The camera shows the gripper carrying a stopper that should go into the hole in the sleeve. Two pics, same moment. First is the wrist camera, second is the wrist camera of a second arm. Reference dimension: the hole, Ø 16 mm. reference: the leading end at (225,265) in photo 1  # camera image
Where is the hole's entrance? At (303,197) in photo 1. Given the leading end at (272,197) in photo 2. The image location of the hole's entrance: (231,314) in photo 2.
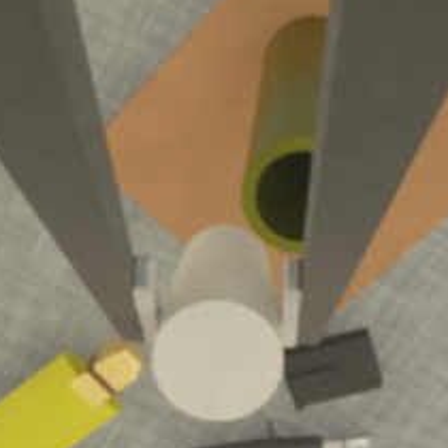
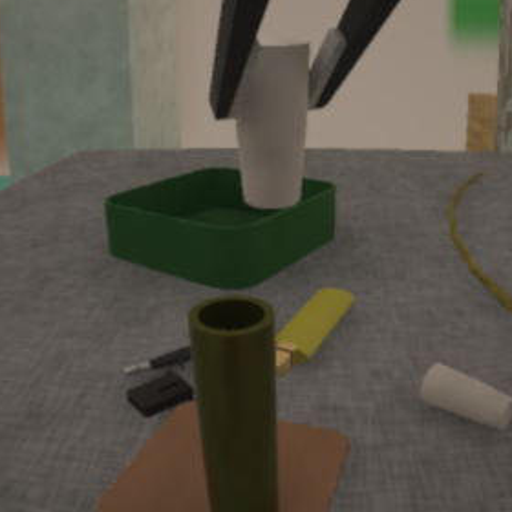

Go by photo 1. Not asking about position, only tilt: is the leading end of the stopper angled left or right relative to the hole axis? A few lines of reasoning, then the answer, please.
Leading end at (225,265)
30 mm back along its center line: (218,346)
If it were straight, that would be at (207,368)
The difference has a component of 9.1 px right
At about 7.83 px/mm, that's 9.1 / 7.83 = 1.2 mm
Its rear end leans asin(1.2 / 30) = 2° that way, so its leading end points left
So: left

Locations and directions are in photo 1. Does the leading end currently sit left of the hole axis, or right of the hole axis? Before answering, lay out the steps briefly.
Leading end at (225,265), hole at (303,197)
Gap along the axis ≈ 26.9 mm
Pushed straight in, it lands at (238,194)
Its miss has a component of 64.9 px left
Scale that way ≈ 6.05 px/mm
Offset = 64.9 / 6.05 = 10.7 mm
So: left

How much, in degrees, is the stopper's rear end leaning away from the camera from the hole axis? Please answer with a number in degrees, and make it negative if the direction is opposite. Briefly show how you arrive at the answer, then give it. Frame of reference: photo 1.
If it were straight, the stopper would be seen about 26° from end-on
It's seen about 20° from end-on
Its rear end leans 26 - 20 = 6° toward the camera, so its leading end points away from the camera
So: -6

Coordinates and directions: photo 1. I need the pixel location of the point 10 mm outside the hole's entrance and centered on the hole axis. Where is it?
(301,222)

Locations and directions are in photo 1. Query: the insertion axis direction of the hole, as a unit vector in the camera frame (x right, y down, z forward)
[0.07, -0.59, 0.81]

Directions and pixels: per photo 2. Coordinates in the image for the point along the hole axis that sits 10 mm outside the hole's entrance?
(229,275)

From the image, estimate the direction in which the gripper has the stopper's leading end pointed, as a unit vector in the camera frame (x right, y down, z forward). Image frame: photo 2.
[0.00, 0.91, 0.41]

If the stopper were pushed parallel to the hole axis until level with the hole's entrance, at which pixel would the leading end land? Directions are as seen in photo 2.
(273,305)
